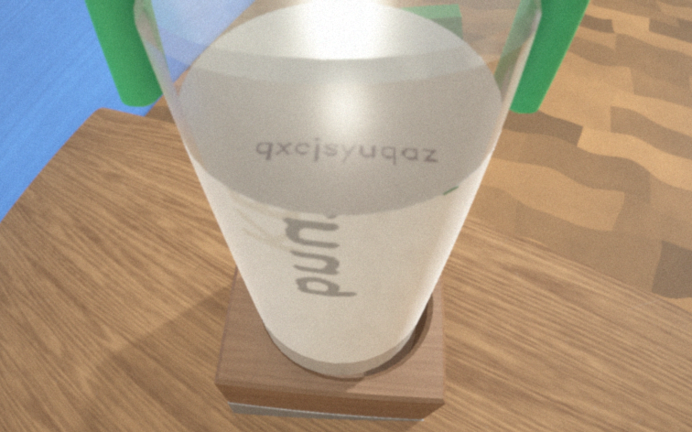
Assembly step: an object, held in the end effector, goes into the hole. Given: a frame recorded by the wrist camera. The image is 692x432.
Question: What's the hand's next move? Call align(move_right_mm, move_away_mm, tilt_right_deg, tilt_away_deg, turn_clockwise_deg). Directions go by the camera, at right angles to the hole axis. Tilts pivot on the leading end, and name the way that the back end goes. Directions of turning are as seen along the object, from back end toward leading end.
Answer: align(2.6, 6.1, 4, 3, 0)
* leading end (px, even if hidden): (340, 298)
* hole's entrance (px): (347, 295)
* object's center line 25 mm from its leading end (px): (340, 271)
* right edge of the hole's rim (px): (428, 310)
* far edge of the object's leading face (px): (352, 235)
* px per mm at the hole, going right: 2.3
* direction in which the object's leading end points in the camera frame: [0.08, 0.43, 0.90]
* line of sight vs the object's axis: 22.6 deg

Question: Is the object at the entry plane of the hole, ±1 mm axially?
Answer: no
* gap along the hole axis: 8.1 mm
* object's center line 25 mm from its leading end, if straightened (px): (345, 268)
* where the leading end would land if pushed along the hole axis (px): (338, 306)
